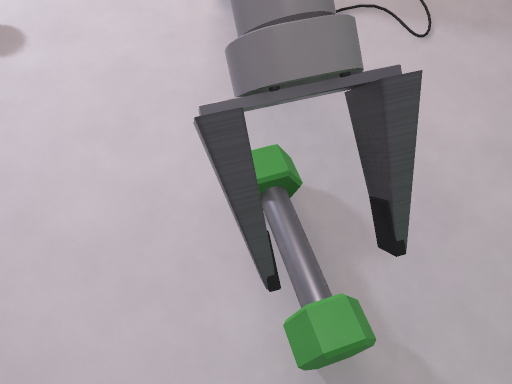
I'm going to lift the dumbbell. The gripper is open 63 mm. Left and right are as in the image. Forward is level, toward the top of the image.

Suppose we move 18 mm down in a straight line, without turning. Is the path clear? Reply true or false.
true
